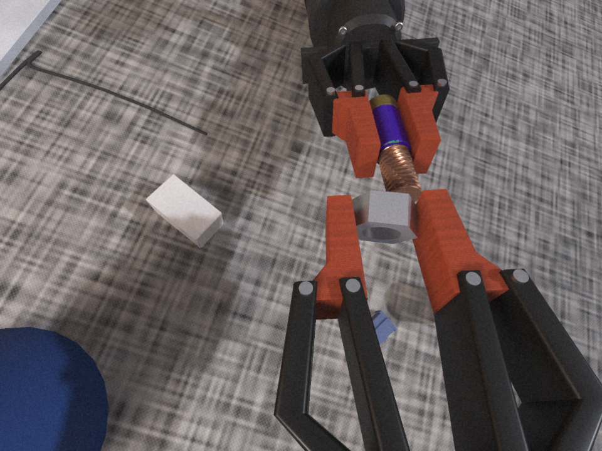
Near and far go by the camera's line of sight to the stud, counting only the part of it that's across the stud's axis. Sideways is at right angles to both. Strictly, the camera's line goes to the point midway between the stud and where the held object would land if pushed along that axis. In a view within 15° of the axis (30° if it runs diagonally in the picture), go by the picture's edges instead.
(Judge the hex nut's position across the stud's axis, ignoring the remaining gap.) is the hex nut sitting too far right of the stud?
no
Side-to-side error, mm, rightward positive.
-9.8 mm
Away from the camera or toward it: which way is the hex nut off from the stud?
toward
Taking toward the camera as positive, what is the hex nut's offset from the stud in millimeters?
11.2 mm
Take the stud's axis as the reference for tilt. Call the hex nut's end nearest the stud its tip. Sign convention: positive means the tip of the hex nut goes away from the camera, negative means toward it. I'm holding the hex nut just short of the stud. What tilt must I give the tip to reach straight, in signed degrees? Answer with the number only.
9
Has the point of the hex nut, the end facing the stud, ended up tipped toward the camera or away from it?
Toward the camera
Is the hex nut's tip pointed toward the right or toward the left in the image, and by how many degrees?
Toward the right, 15°
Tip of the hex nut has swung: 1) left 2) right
2
